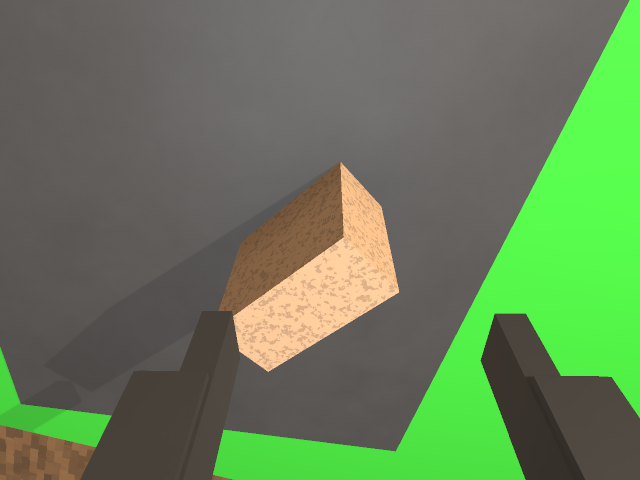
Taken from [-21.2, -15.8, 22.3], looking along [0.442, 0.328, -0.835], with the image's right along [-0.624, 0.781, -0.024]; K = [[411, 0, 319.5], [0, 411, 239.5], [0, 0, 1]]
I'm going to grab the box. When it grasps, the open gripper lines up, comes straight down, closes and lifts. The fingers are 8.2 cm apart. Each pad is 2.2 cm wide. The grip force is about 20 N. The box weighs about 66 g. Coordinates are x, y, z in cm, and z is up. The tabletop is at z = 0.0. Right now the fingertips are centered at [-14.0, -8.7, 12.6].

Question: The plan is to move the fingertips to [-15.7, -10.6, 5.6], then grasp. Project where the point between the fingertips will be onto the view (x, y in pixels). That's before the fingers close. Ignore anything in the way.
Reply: [343, 175]

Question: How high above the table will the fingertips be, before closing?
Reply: 5.6 cm

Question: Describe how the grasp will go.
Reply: The fingers miss it, and close on air.

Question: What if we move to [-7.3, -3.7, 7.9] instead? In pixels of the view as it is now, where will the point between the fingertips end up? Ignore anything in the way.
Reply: [340, 379]

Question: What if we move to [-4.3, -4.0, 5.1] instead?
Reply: [305, 364]

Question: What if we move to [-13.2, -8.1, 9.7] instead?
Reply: [353, 298]

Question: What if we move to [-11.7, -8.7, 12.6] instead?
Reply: [317, 370]

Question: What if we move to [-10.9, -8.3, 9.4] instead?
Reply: [313, 321]

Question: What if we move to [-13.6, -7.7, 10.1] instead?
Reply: [367, 303]

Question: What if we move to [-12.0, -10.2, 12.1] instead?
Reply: [289, 335]

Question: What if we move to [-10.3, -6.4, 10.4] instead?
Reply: [340, 365]
